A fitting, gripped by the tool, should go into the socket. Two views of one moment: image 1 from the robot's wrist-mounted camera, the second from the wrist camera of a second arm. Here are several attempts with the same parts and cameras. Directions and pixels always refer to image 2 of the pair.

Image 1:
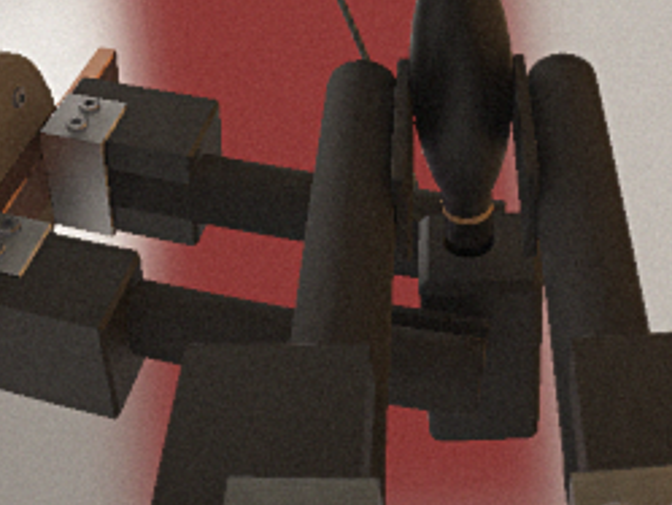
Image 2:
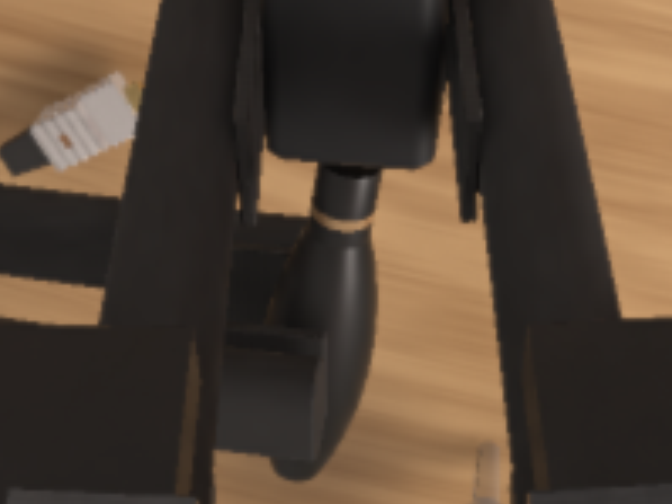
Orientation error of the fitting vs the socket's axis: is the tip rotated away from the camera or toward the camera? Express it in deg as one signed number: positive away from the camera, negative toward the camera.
-0.5
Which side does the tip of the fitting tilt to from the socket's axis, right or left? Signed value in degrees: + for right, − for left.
8.2
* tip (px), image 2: [351, 160]

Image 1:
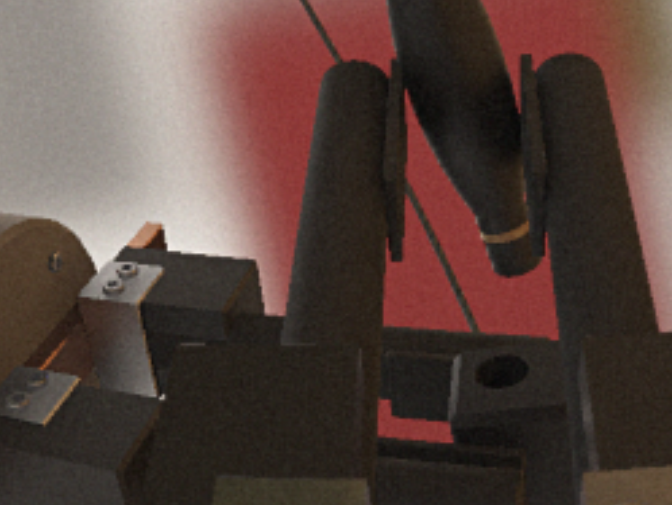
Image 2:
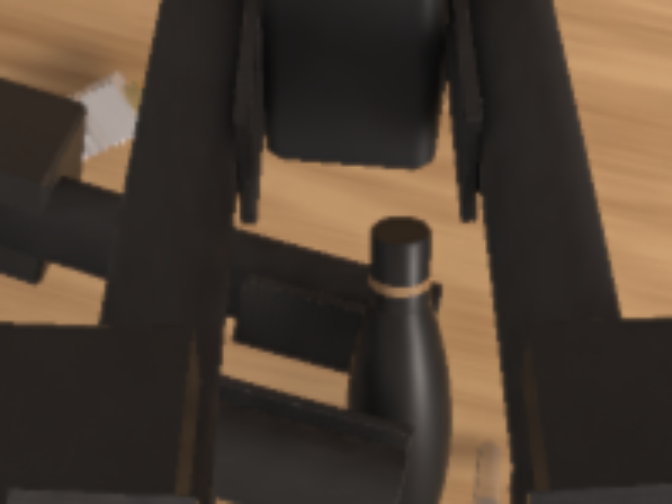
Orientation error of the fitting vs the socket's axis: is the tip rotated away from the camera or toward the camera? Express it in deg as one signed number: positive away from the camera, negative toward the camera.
8.1
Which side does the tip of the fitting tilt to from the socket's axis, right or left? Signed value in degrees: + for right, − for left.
-0.8
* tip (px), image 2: [400, 229]
